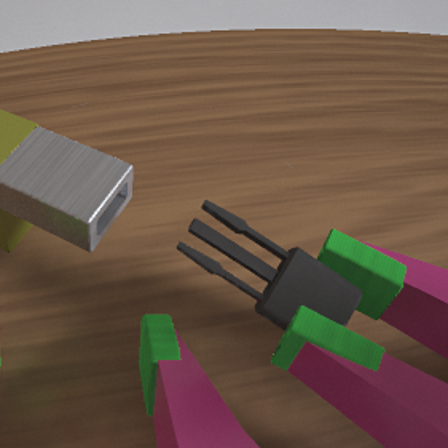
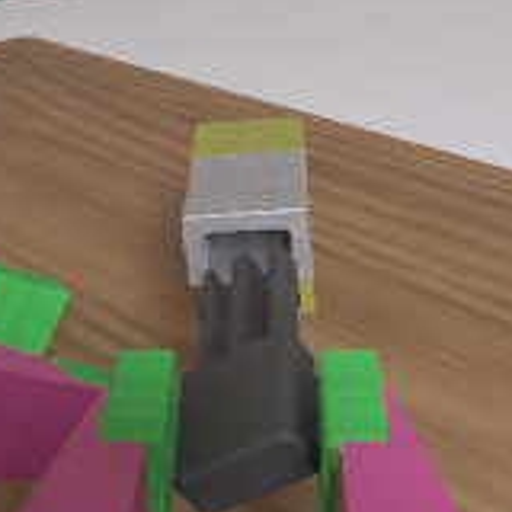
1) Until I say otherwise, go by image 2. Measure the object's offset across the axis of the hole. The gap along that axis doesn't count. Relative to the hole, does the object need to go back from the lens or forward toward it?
Back from the lens, 7 mm.

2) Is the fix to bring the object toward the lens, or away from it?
Away from the lens, 7 mm.

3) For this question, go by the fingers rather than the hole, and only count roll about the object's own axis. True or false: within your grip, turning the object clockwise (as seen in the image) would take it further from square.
False

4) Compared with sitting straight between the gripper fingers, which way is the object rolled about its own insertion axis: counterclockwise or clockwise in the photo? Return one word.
counterclockwise

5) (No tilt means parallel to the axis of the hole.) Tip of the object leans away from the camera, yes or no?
No

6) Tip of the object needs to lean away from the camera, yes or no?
Yes

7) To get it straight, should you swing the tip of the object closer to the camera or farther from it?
farther

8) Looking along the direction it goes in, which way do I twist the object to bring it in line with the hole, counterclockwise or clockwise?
Twist it 27° clockwise.

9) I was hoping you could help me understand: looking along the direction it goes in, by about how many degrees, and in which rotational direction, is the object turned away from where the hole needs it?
27° counterclockwise

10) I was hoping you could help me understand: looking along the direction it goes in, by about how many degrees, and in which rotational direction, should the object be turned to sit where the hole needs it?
27° clockwise
